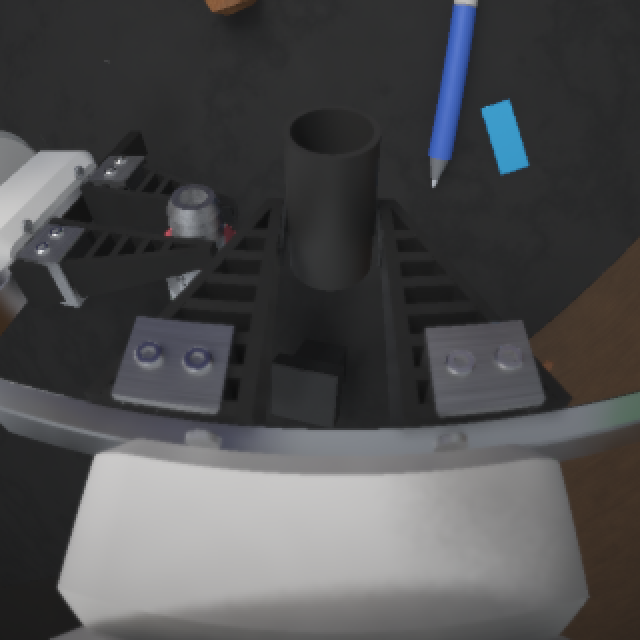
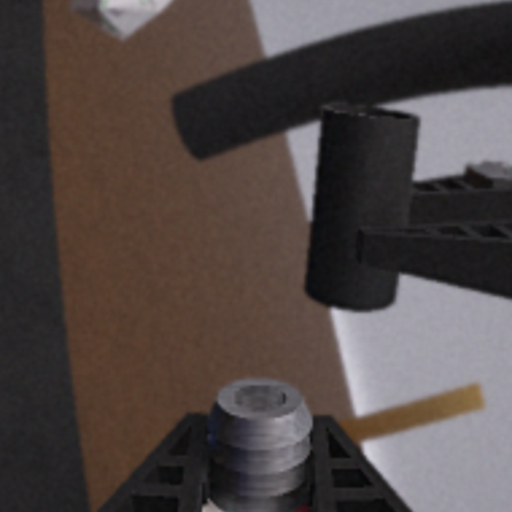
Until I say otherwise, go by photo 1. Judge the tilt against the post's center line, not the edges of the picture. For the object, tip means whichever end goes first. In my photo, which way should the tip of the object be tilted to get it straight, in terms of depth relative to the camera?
Toward the camera

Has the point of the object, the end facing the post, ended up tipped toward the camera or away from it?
Away from it

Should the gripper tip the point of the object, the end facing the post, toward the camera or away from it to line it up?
Toward the camera

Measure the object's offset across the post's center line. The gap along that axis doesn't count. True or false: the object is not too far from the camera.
True

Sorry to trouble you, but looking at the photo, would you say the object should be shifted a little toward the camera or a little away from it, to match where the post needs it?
away

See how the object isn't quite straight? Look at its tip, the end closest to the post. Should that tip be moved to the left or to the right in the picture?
Left

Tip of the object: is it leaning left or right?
Right.

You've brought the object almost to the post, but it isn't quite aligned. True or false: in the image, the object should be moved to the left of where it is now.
True

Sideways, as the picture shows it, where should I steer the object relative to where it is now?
Further left

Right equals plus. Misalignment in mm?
36 mm
